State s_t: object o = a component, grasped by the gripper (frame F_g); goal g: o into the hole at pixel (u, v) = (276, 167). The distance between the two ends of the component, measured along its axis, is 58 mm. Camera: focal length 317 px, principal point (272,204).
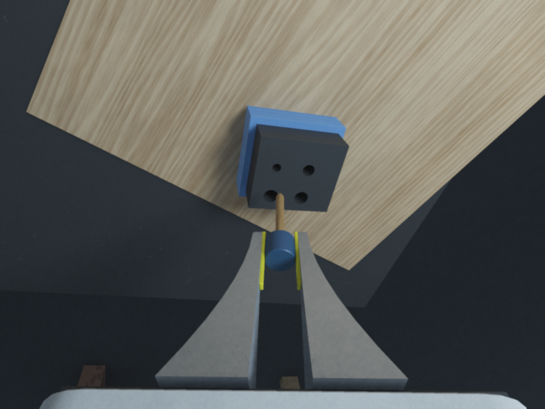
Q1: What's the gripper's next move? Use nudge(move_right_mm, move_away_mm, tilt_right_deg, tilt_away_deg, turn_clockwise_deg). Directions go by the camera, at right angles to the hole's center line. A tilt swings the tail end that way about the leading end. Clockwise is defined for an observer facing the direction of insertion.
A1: nudge(4.0, -9.5, 10, 4, 0)
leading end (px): (279,195)
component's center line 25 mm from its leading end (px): (280,219)
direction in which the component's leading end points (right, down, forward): [0.02, -0.58, 0.82]
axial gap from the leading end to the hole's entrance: 17 mm
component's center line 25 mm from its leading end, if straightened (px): (288,218)
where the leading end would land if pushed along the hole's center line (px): (275,181)
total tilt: 11°
